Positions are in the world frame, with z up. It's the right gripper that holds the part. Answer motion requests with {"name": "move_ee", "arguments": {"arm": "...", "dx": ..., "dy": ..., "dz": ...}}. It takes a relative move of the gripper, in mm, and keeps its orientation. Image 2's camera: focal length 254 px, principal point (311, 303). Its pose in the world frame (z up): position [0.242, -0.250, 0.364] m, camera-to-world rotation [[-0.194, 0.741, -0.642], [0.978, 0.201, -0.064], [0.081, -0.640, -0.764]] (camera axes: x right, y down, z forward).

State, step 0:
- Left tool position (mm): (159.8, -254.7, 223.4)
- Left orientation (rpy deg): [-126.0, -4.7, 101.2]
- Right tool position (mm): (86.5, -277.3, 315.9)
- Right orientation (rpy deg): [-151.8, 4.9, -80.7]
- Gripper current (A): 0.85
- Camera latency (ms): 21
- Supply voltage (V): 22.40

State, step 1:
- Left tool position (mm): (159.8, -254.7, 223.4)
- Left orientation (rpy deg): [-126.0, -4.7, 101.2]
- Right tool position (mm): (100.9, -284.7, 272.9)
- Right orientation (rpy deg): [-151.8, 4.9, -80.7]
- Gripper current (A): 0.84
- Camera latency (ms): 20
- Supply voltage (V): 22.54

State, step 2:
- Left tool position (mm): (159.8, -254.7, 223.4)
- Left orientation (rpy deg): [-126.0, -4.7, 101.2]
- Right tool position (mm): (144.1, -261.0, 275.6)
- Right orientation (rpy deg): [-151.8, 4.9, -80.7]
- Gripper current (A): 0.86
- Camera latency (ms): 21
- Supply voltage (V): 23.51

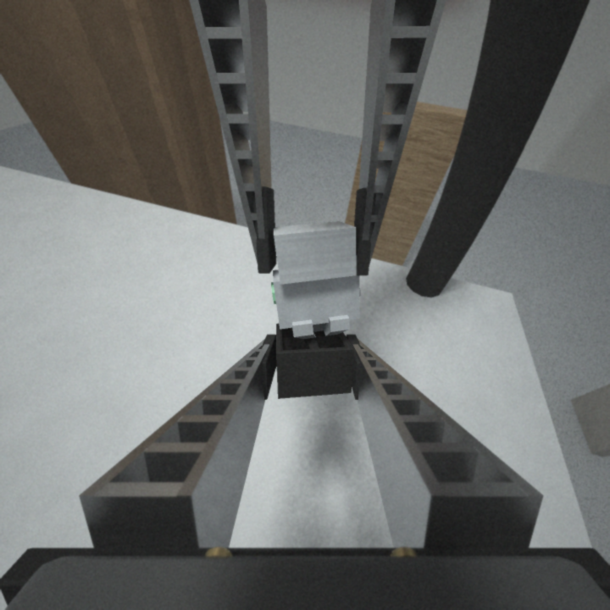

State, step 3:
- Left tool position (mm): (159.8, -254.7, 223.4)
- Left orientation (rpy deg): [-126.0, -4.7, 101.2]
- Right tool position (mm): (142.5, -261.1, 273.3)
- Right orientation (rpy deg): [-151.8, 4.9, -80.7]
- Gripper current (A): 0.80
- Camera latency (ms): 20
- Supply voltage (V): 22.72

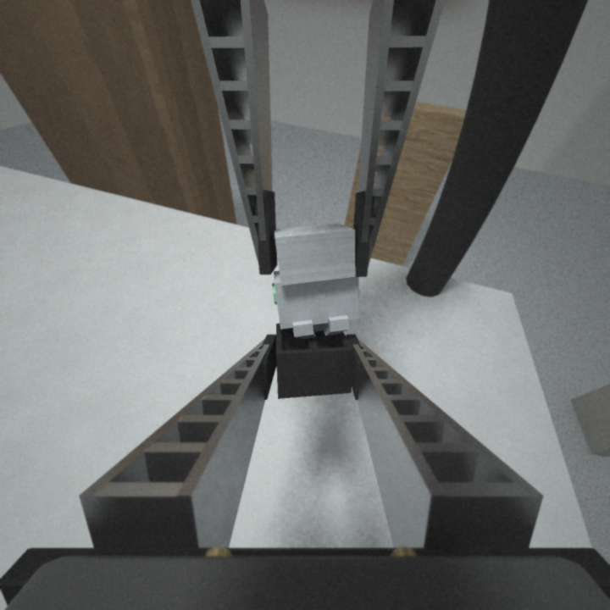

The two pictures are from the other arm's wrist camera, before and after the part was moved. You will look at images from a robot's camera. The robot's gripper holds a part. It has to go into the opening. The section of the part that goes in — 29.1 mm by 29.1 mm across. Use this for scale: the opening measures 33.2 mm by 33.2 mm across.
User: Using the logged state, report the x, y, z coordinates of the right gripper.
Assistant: (142.5, -261.1, 273.3)
